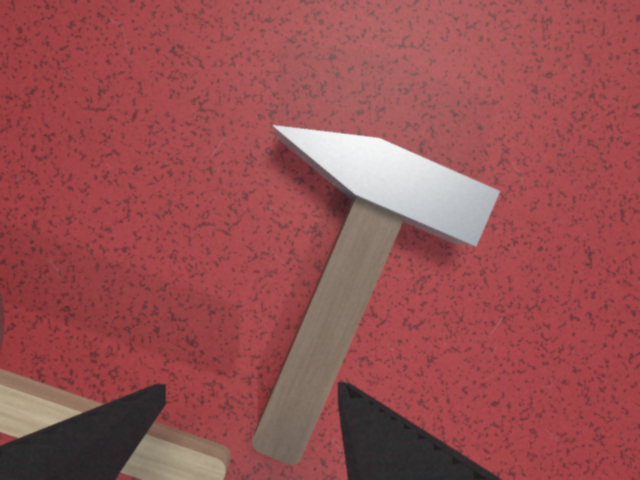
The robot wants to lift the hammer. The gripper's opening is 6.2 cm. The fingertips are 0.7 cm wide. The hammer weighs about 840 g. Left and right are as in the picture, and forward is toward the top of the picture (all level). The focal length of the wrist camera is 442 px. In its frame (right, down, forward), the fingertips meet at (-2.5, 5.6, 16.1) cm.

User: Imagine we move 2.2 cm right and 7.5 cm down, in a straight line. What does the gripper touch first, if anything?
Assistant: Nothing

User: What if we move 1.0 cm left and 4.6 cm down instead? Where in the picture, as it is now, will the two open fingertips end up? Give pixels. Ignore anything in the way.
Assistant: (177, 357) and (310, 356)

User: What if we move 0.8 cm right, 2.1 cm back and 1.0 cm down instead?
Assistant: (196, 439) and (356, 437)
